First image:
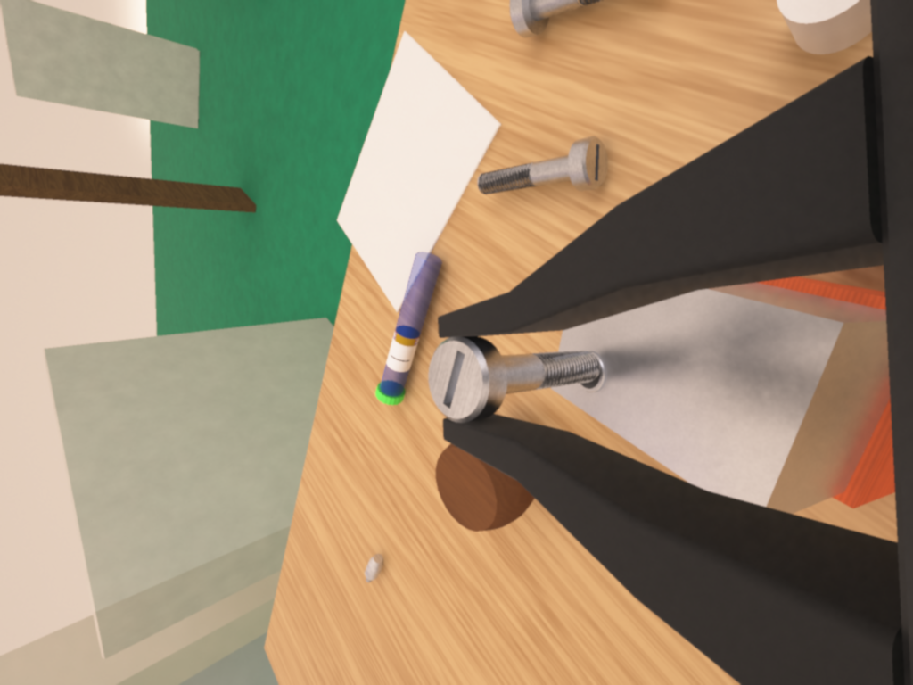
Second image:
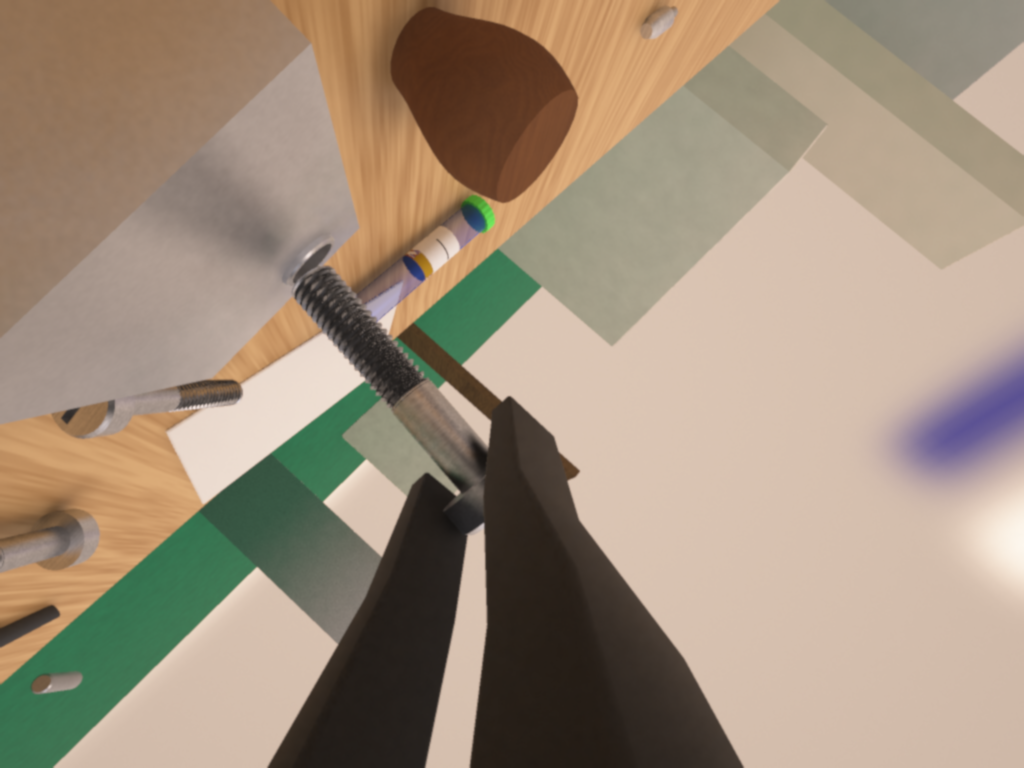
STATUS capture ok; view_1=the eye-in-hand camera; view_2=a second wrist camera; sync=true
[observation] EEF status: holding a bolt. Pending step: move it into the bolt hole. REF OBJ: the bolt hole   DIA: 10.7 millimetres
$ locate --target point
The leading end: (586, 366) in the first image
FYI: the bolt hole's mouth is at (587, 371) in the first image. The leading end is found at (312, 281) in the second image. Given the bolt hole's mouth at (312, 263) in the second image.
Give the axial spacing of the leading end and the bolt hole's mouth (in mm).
3

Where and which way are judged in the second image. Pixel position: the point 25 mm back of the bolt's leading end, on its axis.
(394, 376)

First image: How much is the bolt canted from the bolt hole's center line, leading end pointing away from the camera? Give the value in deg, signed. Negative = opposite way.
17.3

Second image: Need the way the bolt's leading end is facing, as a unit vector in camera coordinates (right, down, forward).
[-0.66, -0.75, 0.04]

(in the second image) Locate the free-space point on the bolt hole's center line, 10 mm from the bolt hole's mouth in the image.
(351, 298)

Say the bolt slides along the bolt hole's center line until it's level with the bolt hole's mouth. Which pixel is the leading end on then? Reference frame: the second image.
(301, 272)

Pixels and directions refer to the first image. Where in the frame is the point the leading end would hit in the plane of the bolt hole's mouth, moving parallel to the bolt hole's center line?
(592, 365)

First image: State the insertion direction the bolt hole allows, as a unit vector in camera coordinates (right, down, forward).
[0.89, -0.04, 0.46]

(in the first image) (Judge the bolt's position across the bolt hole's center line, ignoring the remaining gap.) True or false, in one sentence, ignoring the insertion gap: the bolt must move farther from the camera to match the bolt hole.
True, it must move farther from the camera.

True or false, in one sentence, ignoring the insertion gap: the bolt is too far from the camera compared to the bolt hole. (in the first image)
False, it is not too far from the camera.

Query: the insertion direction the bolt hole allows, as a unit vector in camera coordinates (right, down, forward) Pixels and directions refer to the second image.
[-0.71, -0.67, -0.24]

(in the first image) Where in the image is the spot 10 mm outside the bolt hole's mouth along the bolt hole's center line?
(563, 374)

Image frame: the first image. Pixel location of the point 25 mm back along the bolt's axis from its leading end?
(540, 370)

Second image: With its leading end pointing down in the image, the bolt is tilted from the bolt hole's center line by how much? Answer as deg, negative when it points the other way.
-7.2

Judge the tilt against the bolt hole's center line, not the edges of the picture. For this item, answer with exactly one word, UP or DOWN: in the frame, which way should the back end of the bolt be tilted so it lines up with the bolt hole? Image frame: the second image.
UP
